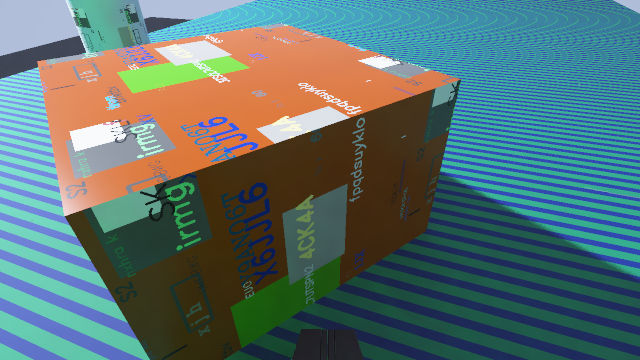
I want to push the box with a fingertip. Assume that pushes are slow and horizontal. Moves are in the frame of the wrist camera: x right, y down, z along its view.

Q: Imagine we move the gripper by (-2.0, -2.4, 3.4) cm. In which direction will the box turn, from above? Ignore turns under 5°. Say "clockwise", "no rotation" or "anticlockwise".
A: no rotation

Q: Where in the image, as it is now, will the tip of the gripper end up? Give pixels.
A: (285, 261)

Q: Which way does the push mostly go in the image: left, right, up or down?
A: up

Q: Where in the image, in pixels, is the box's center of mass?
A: (243, 151)

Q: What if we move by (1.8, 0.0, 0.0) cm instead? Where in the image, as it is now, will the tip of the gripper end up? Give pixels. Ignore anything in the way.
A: (373, 341)

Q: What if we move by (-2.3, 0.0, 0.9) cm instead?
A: (271, 331)

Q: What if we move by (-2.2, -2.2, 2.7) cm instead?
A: (279, 268)
